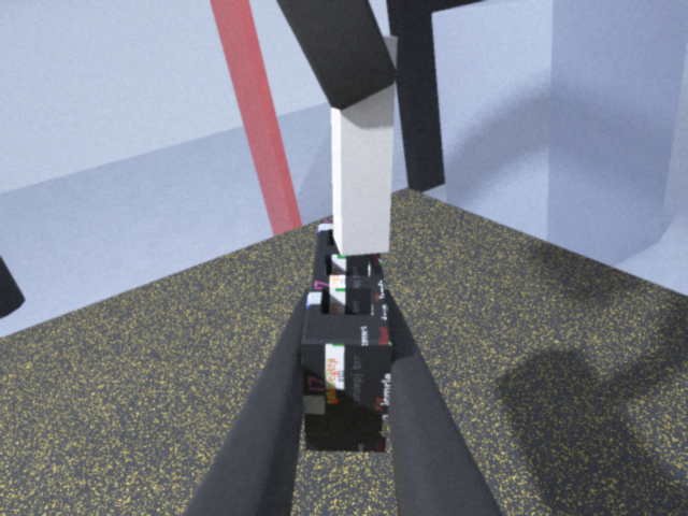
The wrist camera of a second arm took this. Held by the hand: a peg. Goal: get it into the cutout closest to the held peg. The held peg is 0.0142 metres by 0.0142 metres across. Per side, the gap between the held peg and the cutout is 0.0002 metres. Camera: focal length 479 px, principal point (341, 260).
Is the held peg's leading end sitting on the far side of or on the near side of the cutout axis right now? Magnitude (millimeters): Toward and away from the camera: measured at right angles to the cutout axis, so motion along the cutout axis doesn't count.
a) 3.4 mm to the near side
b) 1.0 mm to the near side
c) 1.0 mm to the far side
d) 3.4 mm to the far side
a
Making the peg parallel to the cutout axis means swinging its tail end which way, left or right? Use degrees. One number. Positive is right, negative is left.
1
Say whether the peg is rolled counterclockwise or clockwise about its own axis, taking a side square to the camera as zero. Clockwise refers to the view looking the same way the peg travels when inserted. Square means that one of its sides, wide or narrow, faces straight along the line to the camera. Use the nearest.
counterclockwise
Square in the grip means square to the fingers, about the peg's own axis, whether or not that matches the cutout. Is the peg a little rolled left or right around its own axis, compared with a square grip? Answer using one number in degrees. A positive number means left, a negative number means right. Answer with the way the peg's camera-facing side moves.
-11
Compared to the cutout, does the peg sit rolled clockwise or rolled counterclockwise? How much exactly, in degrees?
counterclockwise, 11 degrees
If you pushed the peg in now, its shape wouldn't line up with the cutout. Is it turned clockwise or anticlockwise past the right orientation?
It's turned anticlockwise past it.
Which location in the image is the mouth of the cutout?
(347, 264)
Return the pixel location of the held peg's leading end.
(360, 243)
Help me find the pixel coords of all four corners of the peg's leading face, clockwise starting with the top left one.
(333, 236), (377, 233), (388, 251), (341, 255)
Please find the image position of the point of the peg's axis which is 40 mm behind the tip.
(361, 109)
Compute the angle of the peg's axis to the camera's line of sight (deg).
65 degrees
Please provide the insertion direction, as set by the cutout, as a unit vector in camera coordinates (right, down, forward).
[-0.01, 0.89, 0.45]
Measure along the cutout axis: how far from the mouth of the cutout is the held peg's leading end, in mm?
9.1 mm
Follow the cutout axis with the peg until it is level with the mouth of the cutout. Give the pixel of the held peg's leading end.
(359, 270)
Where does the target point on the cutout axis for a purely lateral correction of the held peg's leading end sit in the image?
(347, 239)
